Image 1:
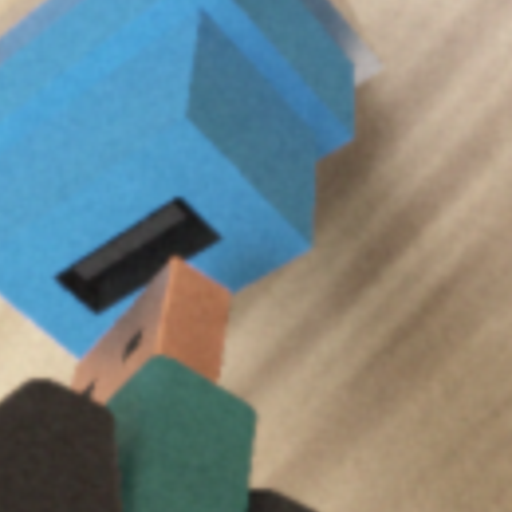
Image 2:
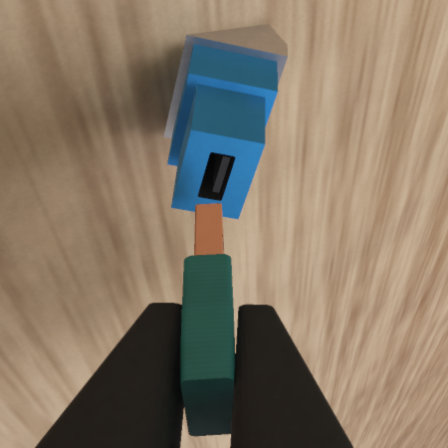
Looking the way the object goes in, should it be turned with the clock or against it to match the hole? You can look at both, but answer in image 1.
With it
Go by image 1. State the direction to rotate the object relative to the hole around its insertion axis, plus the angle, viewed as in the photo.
clockwise, 14°
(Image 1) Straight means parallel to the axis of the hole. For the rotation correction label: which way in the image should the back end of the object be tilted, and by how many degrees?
Right, 3°
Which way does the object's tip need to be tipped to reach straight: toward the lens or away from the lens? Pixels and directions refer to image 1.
Toward the lens, by 3°.
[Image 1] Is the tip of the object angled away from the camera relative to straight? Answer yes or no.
yes
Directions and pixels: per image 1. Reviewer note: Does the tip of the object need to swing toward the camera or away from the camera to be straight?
The tip needs to swing 3° toward the camera.
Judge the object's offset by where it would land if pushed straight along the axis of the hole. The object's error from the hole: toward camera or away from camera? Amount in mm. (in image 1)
Toward camera, 2.0 mm.
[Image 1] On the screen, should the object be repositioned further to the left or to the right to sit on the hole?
It should be repositioned further to the left.
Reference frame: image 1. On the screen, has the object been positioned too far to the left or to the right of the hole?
It has been positioned too far to the right.
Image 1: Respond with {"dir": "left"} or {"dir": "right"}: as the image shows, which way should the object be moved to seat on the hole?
{"dir": "left"}
